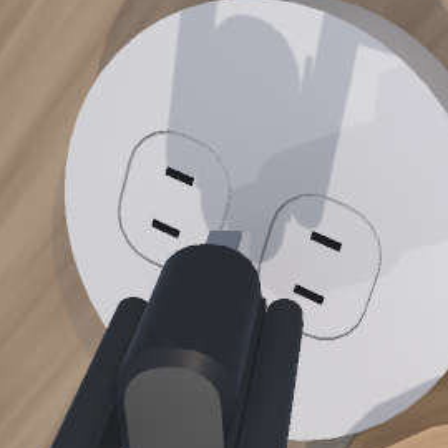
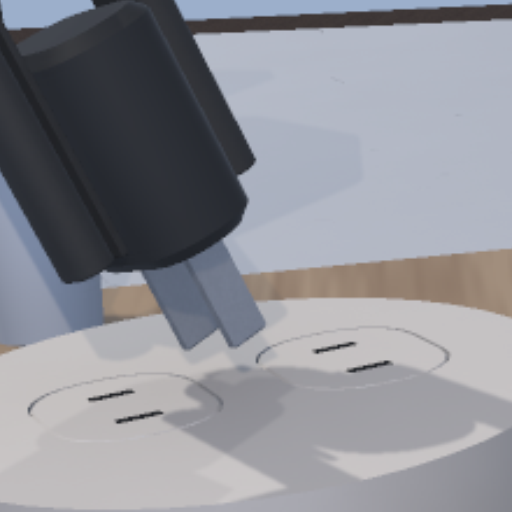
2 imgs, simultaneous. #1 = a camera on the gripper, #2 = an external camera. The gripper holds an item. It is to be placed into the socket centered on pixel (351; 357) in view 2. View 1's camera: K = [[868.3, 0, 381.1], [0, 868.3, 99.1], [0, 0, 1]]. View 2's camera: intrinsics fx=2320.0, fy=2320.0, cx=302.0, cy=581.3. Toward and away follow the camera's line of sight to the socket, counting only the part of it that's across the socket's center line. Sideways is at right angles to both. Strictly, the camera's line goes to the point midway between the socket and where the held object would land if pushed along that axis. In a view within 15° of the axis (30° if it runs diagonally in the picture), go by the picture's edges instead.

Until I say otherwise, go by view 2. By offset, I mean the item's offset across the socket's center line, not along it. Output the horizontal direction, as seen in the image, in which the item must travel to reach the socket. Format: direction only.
right

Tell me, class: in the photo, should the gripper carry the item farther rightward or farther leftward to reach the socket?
It should carry it farther rightward.

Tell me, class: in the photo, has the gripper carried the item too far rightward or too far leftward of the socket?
It has carried it too far leftward.

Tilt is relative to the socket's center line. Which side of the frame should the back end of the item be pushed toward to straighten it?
Right

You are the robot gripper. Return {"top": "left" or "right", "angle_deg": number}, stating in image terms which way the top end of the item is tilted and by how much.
{"top": "left", "angle_deg": 21}

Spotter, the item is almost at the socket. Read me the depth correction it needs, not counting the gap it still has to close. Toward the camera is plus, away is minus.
-2.6 mm

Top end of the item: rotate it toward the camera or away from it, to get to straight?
Away

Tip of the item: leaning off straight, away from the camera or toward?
Away

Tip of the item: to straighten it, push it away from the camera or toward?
Toward
